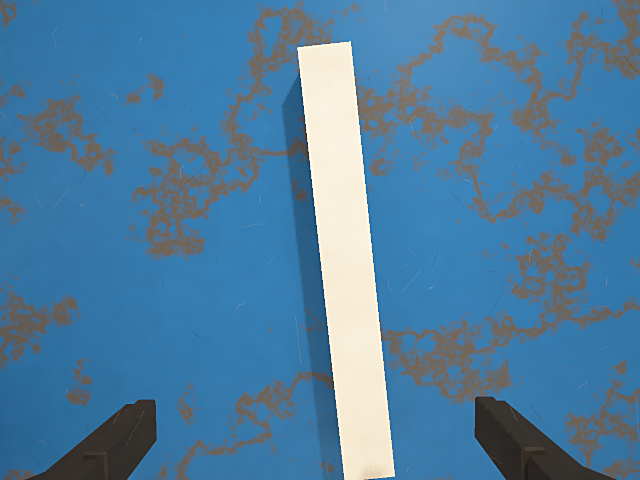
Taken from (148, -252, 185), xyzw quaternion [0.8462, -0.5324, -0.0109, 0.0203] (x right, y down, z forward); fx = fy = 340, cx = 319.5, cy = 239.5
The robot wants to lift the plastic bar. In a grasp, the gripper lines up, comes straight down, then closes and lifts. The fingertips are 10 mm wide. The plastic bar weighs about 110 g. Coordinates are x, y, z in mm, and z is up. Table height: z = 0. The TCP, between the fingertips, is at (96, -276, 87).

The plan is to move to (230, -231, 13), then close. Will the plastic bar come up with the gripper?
Yes.
